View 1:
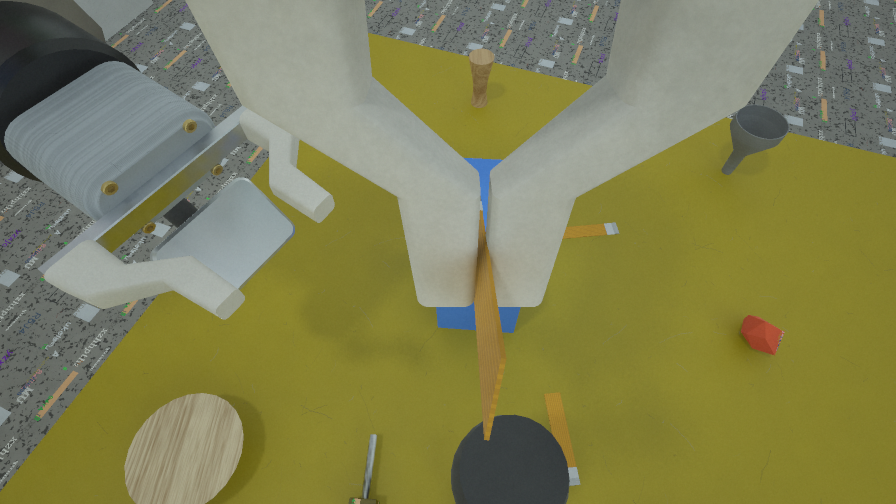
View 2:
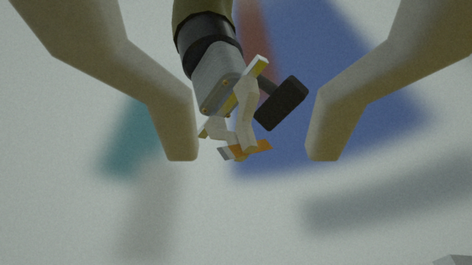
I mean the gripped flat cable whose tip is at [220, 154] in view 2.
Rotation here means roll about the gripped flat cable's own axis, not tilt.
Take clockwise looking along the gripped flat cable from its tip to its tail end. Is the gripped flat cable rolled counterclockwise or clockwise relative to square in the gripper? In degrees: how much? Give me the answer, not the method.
Counterclockwise, 7 degrees

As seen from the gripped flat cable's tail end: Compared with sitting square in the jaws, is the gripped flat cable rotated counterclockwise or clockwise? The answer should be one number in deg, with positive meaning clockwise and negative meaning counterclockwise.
7

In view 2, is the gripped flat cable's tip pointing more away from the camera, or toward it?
Toward
